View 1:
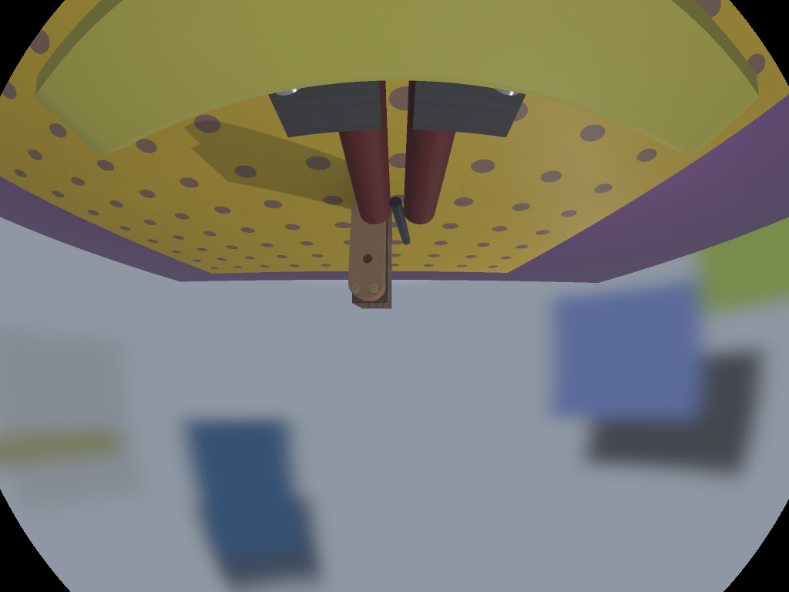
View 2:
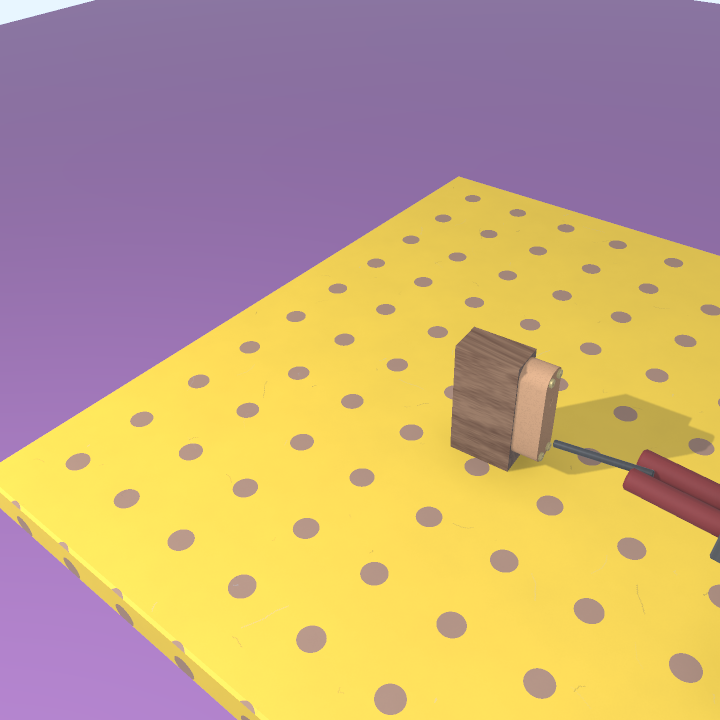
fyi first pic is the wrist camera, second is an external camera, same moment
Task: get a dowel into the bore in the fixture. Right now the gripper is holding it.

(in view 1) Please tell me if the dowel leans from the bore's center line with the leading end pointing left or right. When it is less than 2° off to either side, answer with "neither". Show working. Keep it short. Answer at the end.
Leading end at (406,241)
50 mm back along its center line: (397,208)
If it were straight, that would be at (404,200)
The difference has a component of 8.9 px left
At about 2.48 px/mm, that's 8.9 / 2.48 = 3.6 mm
Its back end leans asin(3.6 / 50) = 4° that way, so its leading end points right
Final answer: right
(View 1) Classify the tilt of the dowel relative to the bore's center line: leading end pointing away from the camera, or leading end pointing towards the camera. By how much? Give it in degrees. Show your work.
Leading end at (406,241)
50 mm back along its center line: (397,208)
If it were straight, that would be at (404,200)
The difference has a component of 5.4 px towards the camera
At about 2.2 px/mm, that's 5.4 / 2.2 = 2.5 mm
Its back end leans asin(2.5 / 50) = 3° that way, so its leading end points away from the camera
Final answer: away, 3°
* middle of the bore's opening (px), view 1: (367,258)
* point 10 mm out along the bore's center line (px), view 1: (364,254)
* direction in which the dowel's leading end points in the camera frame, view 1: [0.11, 0.08, 0.99]
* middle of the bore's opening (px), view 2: (550,403)
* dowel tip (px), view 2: (553,443)
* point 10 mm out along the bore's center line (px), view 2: (565,409)
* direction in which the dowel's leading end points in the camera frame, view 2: [-0.84, -0.25, 0.48]
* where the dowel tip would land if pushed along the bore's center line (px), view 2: (531,433)
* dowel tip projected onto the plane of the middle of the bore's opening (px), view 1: (406,248)
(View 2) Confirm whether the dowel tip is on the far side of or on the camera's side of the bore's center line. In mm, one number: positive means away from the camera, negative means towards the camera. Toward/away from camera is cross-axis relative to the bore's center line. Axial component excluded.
-13.7
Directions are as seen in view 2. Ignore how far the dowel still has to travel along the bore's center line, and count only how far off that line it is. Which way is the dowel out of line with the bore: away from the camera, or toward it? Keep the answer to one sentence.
It is out of line toward the camera.
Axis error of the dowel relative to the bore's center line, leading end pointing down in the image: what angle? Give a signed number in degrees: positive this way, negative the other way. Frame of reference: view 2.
+5
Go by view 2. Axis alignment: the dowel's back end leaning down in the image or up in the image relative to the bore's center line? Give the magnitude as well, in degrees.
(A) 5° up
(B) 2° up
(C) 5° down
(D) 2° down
A
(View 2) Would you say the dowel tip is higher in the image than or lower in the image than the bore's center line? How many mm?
lower, 21.2 mm
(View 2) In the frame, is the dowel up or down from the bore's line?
It's down from the line in the frame.
